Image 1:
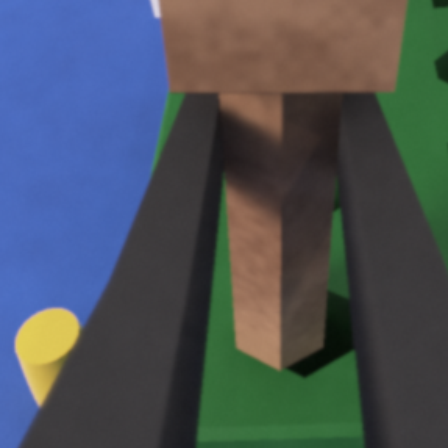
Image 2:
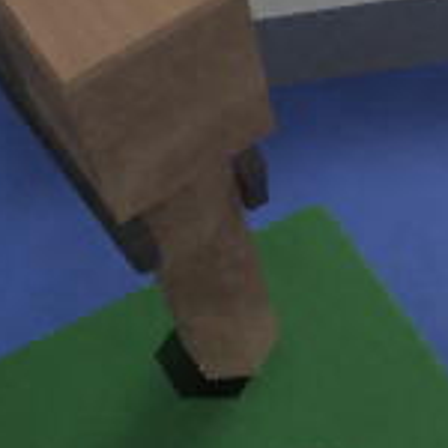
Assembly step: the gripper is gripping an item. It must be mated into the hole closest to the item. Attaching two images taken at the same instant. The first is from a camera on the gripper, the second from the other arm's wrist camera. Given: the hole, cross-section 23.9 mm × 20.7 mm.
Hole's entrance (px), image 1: [304, 326]
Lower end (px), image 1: [279, 325]
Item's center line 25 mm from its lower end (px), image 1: [279, 252]
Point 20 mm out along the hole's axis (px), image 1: [295, 268]
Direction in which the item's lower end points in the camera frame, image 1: [0.00, 0.74, 0.68]
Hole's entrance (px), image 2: [210, 354]
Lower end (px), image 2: [230, 339]
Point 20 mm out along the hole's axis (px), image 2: [203, 305]
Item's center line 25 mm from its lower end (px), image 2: [210, 280]
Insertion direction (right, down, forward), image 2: [0.02, 0.46, 0.89]
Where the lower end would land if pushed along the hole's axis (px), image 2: [231, 342]
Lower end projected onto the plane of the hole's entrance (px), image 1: [280, 328]

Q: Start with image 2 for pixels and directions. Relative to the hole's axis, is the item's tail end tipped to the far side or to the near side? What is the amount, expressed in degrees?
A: Near side, 1°

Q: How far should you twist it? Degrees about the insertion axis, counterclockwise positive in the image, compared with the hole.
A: -2

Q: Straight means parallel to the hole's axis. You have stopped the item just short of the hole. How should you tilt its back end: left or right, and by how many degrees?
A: Right, 7°

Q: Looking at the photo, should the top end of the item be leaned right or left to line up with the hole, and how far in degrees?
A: Right, 7°
